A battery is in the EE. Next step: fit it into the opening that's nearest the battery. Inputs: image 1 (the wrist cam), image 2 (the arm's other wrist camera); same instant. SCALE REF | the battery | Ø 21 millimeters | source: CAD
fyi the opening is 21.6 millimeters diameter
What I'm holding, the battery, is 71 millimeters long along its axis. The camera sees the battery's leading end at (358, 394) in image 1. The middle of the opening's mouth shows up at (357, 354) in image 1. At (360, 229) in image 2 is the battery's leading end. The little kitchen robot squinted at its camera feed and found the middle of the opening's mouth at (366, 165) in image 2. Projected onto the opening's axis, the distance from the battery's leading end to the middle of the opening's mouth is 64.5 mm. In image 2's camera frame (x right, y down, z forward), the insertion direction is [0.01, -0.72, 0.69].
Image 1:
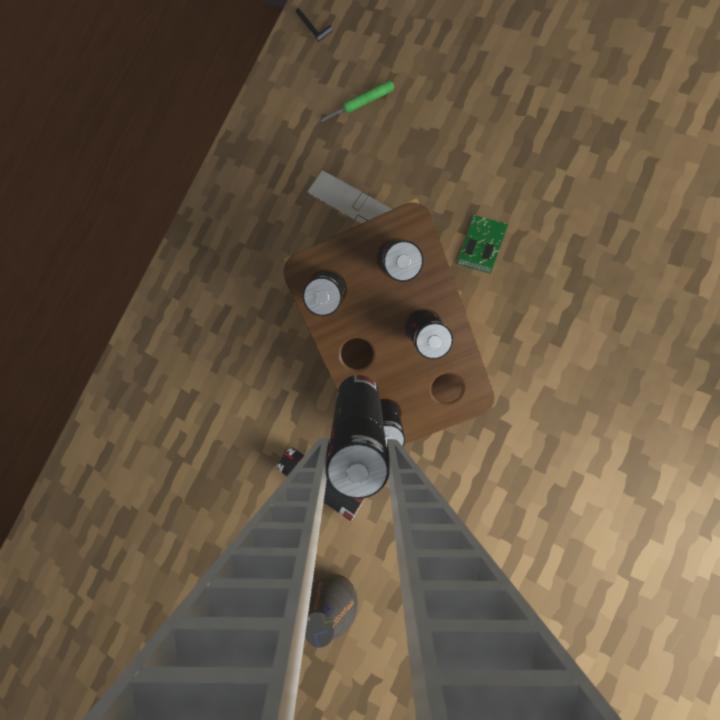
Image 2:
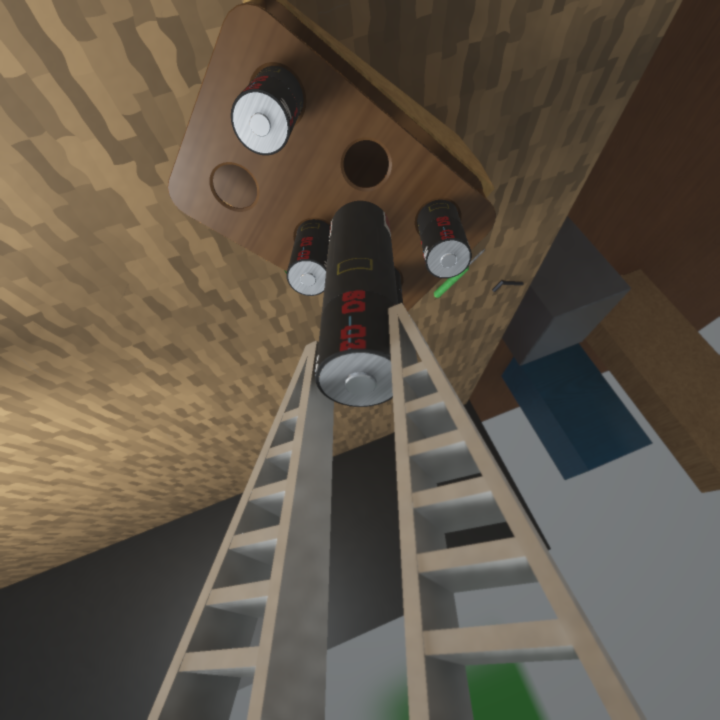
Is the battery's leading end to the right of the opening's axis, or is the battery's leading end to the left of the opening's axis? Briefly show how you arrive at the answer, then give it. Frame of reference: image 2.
Tip at (360, 229), opening at (366, 165)
Gap along the axis ≈ 64.5 mm
Pushed straight in, it lands at (361, 162)
Its miss has a component of 4.3 px to the left
Scale that way ≈ 2.12 px/mm
Offset = 4.3 / 2.12 = 2.0 mm
Answer: left
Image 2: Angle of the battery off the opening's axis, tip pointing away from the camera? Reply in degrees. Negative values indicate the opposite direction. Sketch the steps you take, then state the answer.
Tip at (360, 229)
50 mm back along its center line: (360, 323)
If it were straight, that would be at (358, 321)
The difference has a component of 2.3 px further from the camera
At about 2.88 px/mm, that's 2.3 / 2.88 = 0.8 mm
Its tail end leans asin(0.8 / 50) = 1° that way, so its tip points nearer to the camera
Answer: -1
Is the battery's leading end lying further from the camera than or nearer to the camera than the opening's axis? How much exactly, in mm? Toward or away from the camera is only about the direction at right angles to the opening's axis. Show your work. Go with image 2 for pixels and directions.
Image 2: tip at (360, 229), opening at (366, 165)
Image 1: tip at (358, 394), opening at (357, 354)
Let g be the gap along the axis, d the offset away from image 2's camera, and s the offset to the right in image 2
s ≈ -2.0 mm
In image 2 it looks 20.1 mm out along the axis: 0.33 g + 0.94 d + 0.01 s = 20.1
In image 1 it looks 20.1 mm out along the axis: 0.28 g - 0.83 d - 0.49 s = 20.1
Solving: g = 64.6 mm, d = -1.3 mm
Answer: nearer, 1.3 mm
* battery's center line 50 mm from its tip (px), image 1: (357, 442)
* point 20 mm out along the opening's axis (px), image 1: (356, 363)
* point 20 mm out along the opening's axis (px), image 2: (366, 182)
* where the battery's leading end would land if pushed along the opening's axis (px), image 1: (358, 357)
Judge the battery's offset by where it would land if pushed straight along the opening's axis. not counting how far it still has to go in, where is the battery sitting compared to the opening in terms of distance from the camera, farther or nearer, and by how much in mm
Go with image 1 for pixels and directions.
farther, 2.3 mm
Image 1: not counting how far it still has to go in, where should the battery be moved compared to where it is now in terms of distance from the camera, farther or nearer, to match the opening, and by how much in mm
nearer, 2.3 mm
